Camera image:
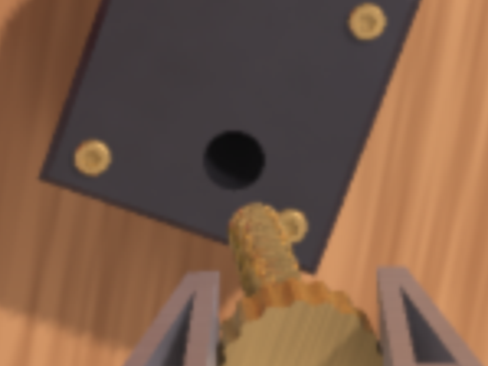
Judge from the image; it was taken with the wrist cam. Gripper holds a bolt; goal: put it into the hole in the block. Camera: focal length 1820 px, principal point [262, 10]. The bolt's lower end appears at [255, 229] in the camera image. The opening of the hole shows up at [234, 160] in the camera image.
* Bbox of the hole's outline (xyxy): [203, 130, 265, 190]
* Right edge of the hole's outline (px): [265, 160]
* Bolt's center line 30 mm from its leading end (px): [285, 325]
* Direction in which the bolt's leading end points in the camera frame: [-0.09, -0.17, 0.98]
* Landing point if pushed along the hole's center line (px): [258, 161]
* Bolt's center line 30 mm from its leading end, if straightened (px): [250, 326]
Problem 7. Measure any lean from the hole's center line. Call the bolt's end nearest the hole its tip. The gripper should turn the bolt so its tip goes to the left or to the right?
So the tip goes to the right.
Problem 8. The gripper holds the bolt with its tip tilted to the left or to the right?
The tip is tilted to the left.
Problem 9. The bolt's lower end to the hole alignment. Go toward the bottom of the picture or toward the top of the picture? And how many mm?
Up, 0.1 mm
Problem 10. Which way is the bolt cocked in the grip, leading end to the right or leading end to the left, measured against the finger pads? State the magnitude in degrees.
Left, 6°
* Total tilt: 6°
